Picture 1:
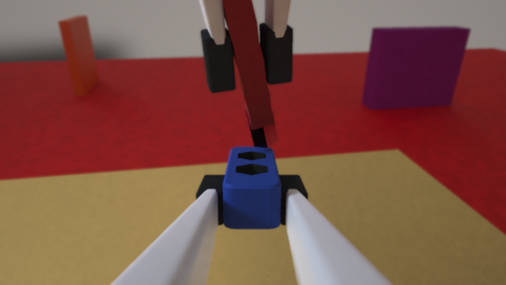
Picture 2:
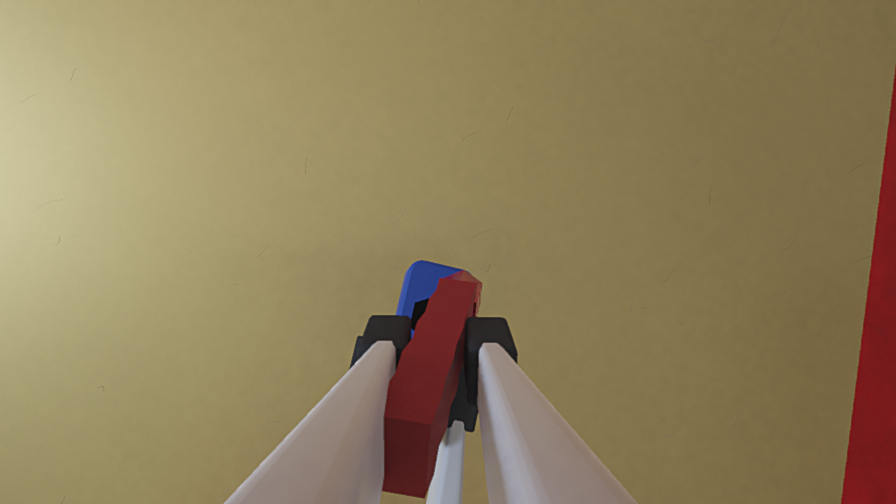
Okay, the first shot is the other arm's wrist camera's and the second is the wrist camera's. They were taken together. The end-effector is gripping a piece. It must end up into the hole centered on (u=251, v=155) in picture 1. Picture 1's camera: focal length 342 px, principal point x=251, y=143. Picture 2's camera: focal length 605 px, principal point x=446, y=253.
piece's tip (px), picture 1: x=264, y=139
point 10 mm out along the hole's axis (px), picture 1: x=251, y=133
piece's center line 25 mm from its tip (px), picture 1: x=255, y=95
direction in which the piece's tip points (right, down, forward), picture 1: [0.18, 0.75, 0.64]
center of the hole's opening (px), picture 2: x=432, y=319
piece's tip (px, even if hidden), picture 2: x=462, y=290
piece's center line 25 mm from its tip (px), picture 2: x=449, y=324
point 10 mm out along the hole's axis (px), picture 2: x=436, y=319
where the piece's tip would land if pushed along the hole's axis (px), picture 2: x=459, y=290
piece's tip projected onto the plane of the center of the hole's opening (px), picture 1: x=264, y=149
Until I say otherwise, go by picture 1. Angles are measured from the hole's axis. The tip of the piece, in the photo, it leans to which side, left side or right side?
right
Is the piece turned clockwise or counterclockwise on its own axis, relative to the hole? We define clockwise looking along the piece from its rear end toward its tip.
counterclockwise
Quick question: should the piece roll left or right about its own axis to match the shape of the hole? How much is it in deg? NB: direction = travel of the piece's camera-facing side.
7.7° left
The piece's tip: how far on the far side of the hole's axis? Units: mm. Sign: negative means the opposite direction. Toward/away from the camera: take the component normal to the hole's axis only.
10.0
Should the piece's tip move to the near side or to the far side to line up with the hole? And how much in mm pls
10.0 mm to the near side
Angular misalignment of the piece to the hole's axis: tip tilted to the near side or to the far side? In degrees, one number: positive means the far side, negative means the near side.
26.7
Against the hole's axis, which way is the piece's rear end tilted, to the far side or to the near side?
near side
